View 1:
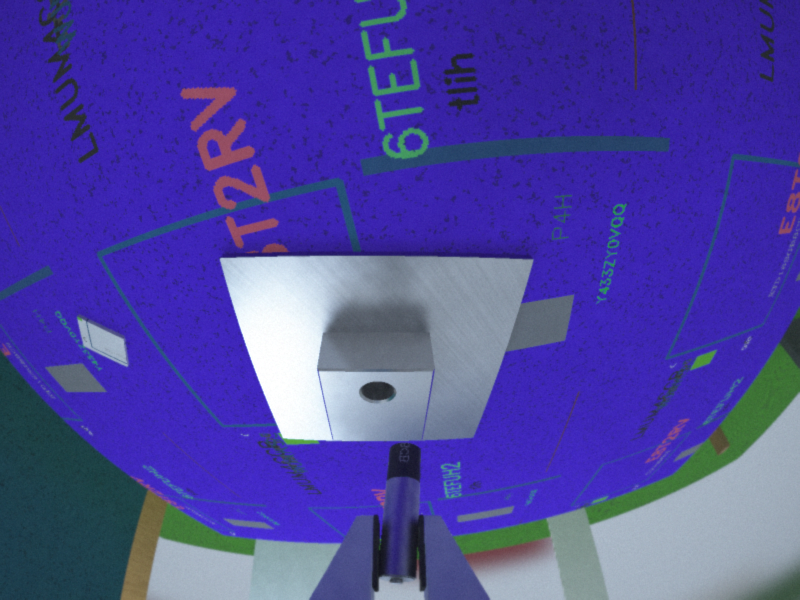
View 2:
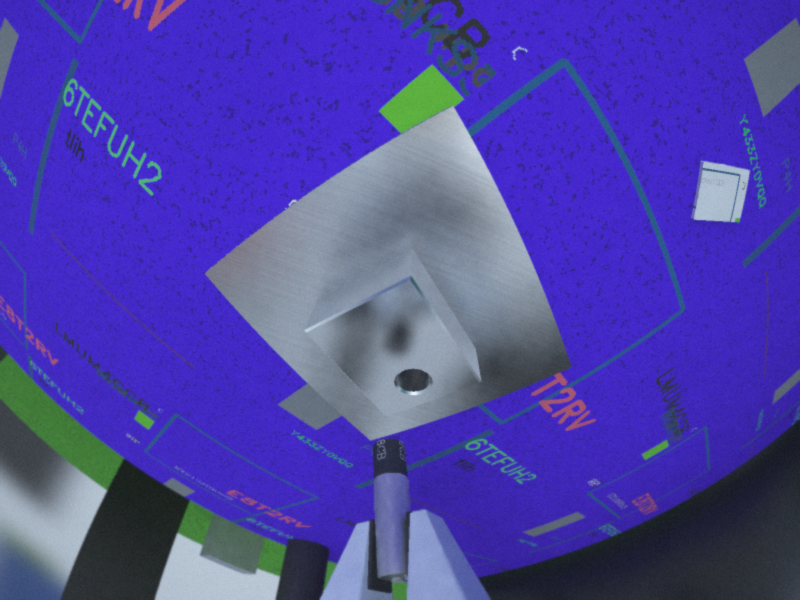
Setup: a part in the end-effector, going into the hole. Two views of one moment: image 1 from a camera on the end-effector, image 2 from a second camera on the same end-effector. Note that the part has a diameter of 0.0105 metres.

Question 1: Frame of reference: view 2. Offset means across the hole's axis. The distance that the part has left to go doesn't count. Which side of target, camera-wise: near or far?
Far.
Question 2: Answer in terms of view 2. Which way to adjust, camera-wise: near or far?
Near.
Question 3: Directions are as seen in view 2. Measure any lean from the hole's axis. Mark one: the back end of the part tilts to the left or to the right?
right
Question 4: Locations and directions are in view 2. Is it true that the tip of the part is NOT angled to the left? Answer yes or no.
no
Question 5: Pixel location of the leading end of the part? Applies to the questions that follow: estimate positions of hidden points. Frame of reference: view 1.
(405, 449)
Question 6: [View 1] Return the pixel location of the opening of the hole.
(377, 392)
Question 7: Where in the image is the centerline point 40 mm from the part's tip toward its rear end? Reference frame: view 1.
(397, 566)
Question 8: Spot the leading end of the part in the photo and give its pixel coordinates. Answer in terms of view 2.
(388, 446)
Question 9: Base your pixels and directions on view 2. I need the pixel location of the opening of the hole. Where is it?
(413, 382)
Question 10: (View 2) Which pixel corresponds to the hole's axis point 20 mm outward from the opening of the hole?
(412, 426)
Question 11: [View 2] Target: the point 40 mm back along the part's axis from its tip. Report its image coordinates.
(396, 564)
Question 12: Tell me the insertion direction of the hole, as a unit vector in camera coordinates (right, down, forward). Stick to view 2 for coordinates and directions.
[0.05, -0.55, 0.83]
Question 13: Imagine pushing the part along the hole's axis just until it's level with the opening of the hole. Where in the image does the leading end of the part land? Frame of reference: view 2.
(393, 391)
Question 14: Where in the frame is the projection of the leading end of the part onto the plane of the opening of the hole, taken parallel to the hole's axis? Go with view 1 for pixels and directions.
(401, 391)
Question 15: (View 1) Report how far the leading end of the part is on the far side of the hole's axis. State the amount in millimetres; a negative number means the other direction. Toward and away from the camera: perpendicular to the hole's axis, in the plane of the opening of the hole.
-0.4
